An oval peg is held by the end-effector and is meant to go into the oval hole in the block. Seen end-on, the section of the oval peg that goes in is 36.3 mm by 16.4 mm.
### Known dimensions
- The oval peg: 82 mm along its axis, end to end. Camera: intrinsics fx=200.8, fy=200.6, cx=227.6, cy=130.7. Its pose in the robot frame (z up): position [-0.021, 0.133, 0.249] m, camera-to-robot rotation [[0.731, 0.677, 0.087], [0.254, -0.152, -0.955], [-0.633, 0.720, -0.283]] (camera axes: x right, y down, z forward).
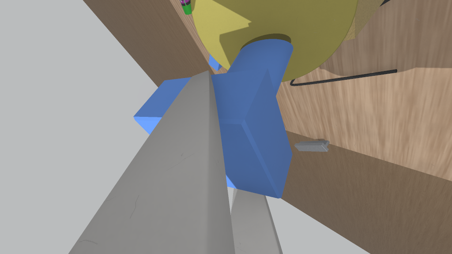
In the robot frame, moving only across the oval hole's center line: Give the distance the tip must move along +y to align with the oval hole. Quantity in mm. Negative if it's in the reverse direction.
-3.7
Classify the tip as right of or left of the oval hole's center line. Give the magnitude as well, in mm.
right, 1.2 mm
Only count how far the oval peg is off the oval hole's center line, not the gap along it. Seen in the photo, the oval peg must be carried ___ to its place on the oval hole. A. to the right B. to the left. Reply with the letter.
B
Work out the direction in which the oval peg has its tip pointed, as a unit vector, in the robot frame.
[-0.20, -0.29, -0.94]
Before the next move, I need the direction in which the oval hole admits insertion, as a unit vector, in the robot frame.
[-0.28, -0.36, -0.89]
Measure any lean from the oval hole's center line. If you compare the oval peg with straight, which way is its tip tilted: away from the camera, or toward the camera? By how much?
Toward the camera, 3 degrees
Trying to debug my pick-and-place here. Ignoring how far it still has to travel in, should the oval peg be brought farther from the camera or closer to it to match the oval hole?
Farther
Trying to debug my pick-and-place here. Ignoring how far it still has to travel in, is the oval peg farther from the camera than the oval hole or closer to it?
Closer
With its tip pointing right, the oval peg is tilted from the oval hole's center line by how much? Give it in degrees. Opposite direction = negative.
6
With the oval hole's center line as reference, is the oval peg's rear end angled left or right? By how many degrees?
left, 6°
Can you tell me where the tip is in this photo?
(264, 52)
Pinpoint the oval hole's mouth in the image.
(263, 47)
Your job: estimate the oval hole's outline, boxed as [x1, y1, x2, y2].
[239, 33, 291, 59]
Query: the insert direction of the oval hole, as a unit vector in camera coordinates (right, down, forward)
[0.27, -0.77, 0.57]
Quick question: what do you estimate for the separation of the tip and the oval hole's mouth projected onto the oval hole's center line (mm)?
11.3 mm
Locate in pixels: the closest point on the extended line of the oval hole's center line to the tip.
(261, 56)
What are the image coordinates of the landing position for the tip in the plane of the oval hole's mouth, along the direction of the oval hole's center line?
(267, 42)
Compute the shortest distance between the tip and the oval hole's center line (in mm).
3.9 mm
